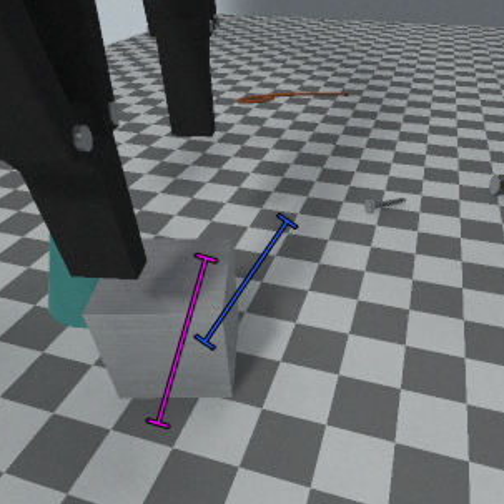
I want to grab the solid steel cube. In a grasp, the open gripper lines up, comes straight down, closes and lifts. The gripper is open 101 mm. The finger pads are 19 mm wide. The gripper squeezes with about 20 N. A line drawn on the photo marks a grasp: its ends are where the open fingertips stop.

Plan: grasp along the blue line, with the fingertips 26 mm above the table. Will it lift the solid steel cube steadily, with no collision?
No.
